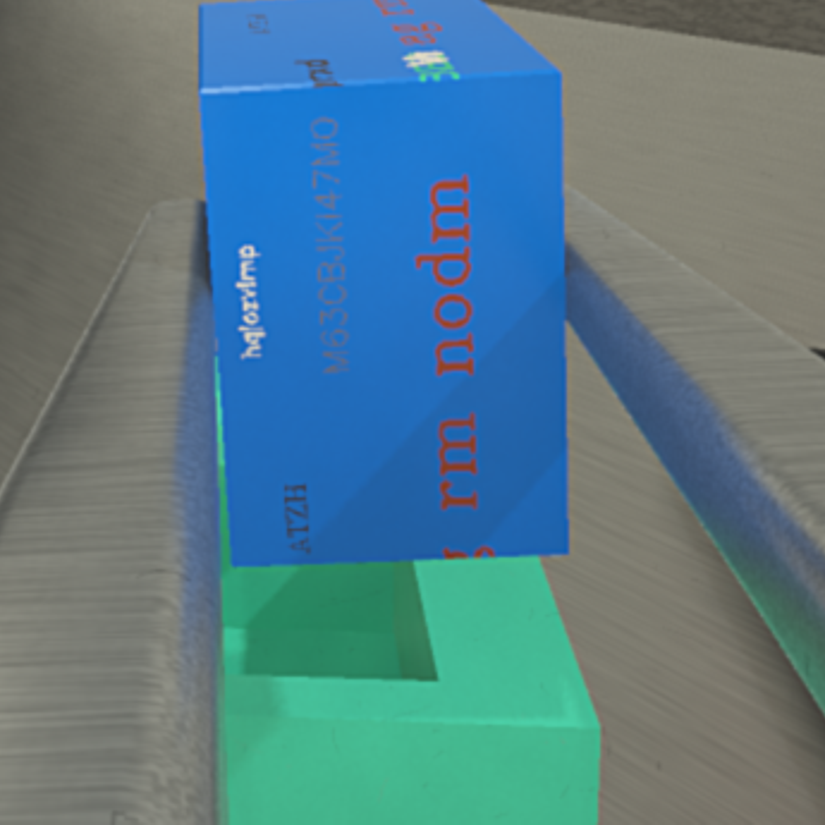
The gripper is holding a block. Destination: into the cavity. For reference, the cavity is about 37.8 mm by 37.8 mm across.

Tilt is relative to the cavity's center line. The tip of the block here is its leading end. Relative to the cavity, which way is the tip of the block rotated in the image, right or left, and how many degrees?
Right, 2 degrees
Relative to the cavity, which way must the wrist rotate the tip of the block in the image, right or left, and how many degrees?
Left, 2 degrees
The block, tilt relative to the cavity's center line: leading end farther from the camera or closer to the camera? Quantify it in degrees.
0 deg
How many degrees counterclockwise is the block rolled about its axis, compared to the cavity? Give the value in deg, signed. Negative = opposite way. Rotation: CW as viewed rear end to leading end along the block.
2
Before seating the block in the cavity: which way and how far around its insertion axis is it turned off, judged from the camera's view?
counterclockwise 2°
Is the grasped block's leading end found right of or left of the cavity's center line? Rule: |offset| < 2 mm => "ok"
Right
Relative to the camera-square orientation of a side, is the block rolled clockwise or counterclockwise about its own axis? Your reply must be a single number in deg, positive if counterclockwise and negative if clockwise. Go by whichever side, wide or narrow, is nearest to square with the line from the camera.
8
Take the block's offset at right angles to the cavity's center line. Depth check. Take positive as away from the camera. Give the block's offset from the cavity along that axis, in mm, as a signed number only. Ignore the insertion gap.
-10
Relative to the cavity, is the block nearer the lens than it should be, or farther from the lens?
Nearer
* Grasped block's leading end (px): (371, 451)
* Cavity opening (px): (278, 557)
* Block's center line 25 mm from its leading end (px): (363, 268)
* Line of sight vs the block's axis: 54 deg
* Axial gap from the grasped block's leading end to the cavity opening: 25 mm
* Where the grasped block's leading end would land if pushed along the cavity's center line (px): (372, 624)
